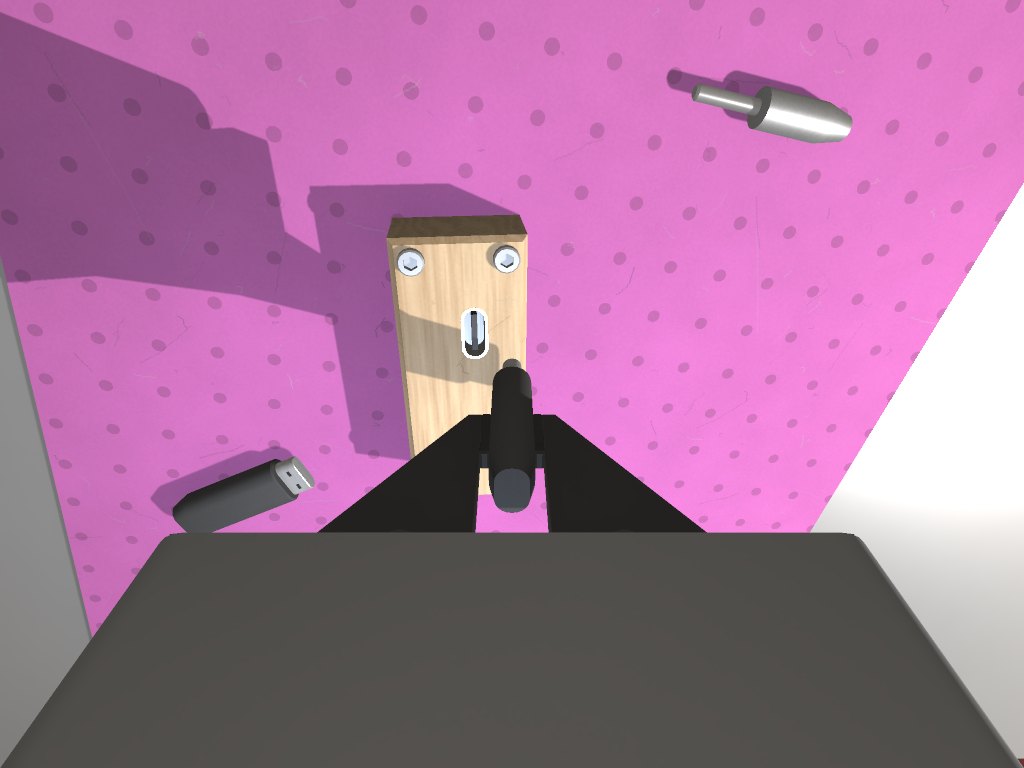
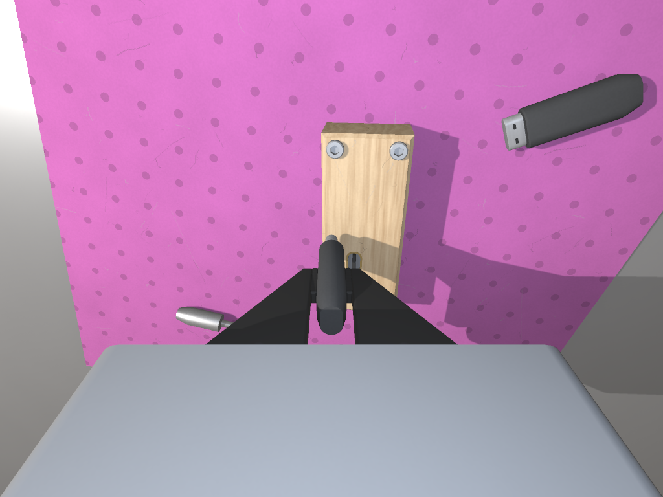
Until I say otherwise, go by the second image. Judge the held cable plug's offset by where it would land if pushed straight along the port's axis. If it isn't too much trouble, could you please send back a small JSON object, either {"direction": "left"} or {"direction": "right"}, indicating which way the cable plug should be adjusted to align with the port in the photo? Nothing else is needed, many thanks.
{"direction": "right"}

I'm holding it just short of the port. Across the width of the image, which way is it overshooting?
To the left.

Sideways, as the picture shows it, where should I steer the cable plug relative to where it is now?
Further right

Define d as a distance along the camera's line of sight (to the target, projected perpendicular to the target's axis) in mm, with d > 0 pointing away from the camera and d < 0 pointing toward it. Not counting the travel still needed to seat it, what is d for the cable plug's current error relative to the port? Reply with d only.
-10.7

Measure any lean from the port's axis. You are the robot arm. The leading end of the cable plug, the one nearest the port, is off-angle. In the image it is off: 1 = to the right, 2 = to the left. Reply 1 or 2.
2

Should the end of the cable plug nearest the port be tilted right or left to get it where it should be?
right
